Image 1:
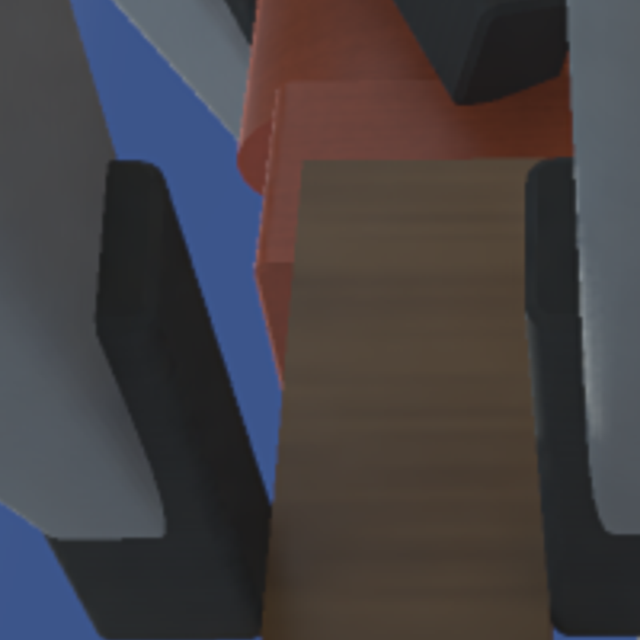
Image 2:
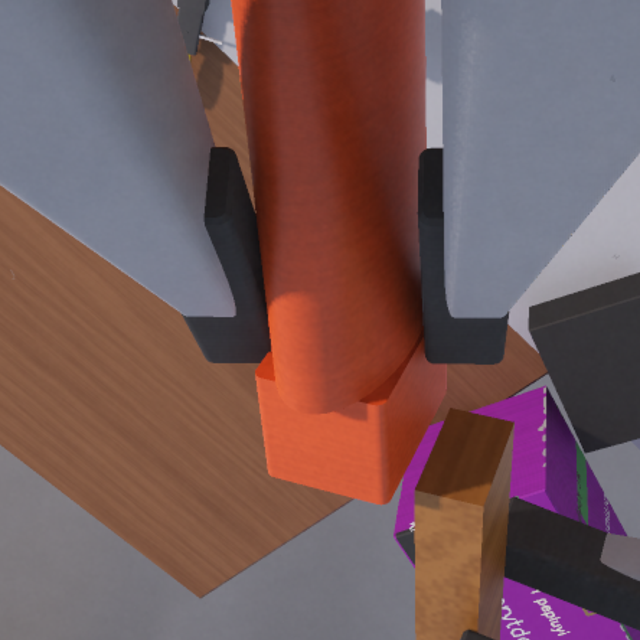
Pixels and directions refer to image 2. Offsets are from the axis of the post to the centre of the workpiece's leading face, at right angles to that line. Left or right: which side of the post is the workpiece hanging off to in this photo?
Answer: left
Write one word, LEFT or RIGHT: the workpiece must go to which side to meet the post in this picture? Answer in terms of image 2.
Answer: RIGHT
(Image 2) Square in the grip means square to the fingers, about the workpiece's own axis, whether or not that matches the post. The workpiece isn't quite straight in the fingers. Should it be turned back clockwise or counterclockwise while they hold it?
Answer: It should be turned back counterclockwise, 18.8 degrees.
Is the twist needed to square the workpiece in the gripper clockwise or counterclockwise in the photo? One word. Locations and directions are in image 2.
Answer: counterclockwise
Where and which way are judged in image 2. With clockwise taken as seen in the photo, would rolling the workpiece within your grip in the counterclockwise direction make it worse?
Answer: No
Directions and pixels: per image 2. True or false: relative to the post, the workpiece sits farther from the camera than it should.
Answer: True
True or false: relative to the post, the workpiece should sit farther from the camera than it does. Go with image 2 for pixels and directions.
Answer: False
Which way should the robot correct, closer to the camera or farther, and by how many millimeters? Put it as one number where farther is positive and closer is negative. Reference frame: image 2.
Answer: -3.9 mm
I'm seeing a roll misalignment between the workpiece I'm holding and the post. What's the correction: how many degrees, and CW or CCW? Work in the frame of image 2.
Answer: 2.2° CCW
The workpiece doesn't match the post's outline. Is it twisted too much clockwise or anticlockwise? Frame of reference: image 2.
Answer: clockwise
